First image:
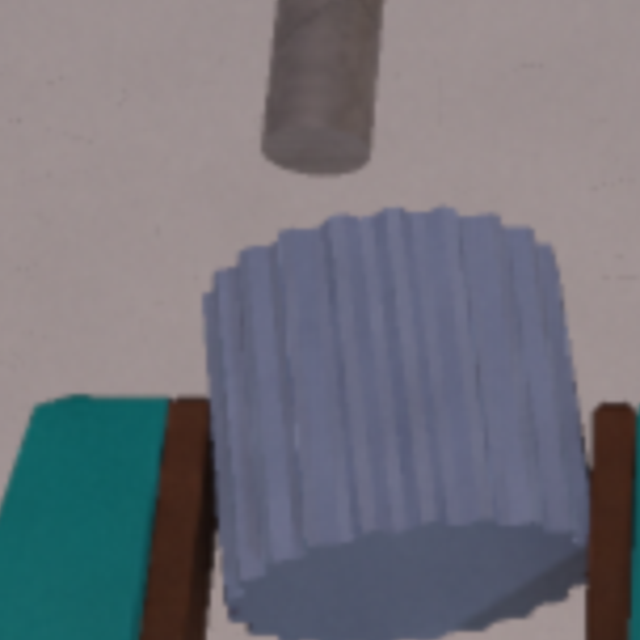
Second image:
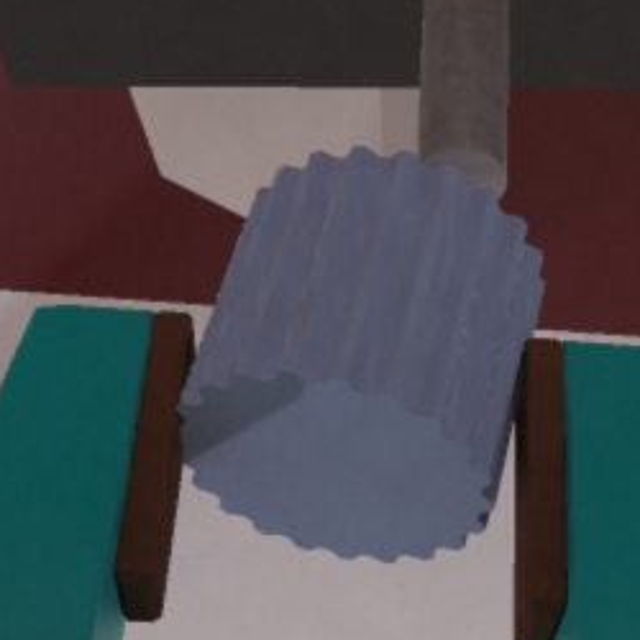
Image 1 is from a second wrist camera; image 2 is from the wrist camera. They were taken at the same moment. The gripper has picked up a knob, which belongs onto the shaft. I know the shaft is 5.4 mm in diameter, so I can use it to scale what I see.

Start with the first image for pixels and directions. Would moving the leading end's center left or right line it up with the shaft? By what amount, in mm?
3.7 mm left

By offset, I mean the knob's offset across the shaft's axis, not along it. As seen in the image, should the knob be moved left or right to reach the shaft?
Left

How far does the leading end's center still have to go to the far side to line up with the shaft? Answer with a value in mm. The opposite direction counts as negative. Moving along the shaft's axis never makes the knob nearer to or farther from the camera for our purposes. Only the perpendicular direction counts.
-0.1

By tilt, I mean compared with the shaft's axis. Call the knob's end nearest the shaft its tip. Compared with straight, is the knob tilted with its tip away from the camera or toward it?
It's tilted with its tip away from the camera.

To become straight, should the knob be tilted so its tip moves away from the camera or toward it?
It should be tilted so its tip moves toward the camera.
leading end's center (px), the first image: [382, 288]
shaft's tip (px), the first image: [316, 151]
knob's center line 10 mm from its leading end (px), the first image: [404, 488]
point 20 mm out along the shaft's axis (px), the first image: [276, 552]
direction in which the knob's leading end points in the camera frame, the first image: [-0.16, -0.86, 0.48]
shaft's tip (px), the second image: [461, 181]
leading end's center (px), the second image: [394, 259]
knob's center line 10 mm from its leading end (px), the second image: [352, 402]
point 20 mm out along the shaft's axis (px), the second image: [453, 470]
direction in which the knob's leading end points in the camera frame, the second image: [0.23, -0.83, 0.51]
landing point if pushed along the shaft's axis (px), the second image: [399, 168]
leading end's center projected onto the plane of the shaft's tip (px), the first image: [392, 159]

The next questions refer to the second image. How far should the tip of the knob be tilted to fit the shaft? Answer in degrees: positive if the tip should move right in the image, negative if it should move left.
-10°

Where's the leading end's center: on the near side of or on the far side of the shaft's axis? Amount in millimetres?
0.9 mm to the near side
